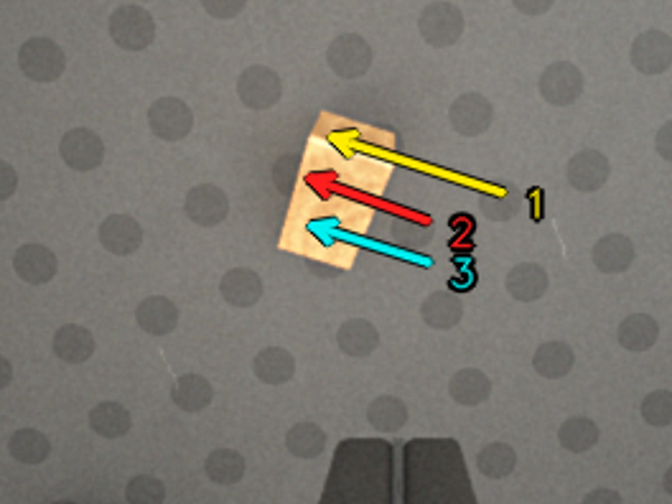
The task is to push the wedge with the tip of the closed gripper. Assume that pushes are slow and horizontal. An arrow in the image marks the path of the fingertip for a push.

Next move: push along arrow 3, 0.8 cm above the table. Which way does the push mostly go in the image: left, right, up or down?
left

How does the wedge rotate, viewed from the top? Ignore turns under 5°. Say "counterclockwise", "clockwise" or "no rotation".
clockwise
